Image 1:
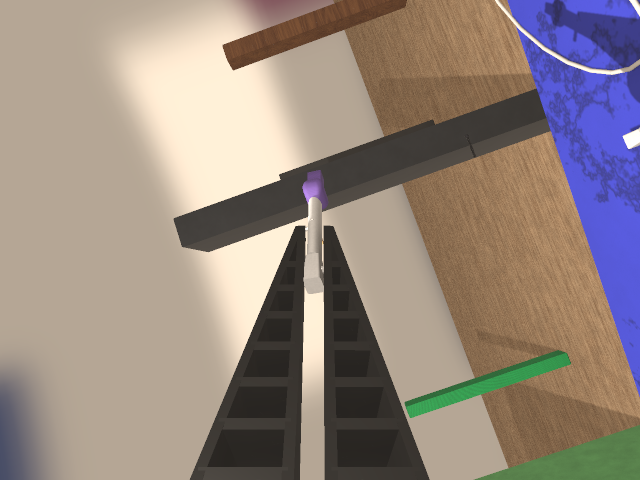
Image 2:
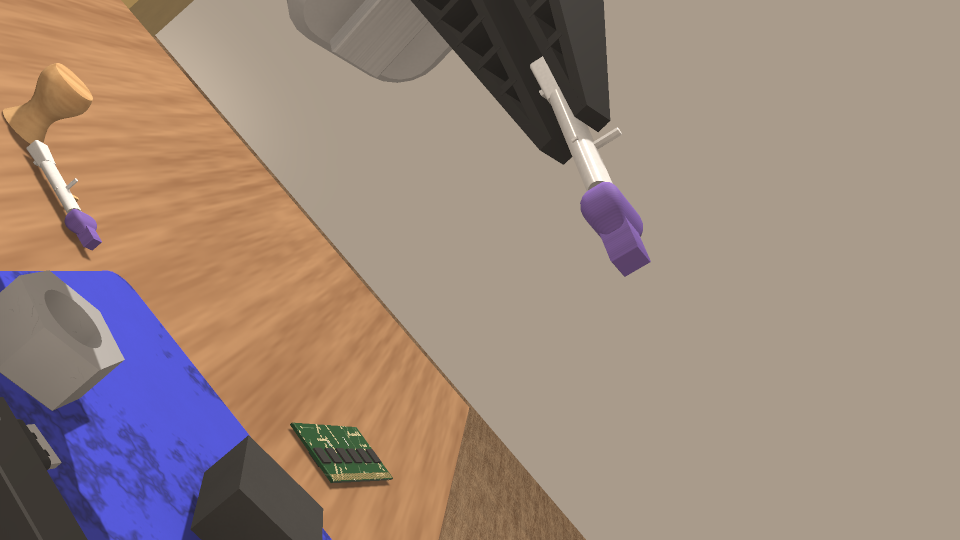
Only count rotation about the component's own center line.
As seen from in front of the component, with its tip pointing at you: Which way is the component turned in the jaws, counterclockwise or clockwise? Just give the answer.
Clockwise
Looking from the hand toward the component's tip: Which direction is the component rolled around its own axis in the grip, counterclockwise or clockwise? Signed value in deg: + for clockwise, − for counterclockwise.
-15
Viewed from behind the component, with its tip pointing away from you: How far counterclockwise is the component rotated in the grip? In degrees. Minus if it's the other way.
15
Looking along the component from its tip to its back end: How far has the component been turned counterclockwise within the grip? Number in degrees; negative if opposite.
-15
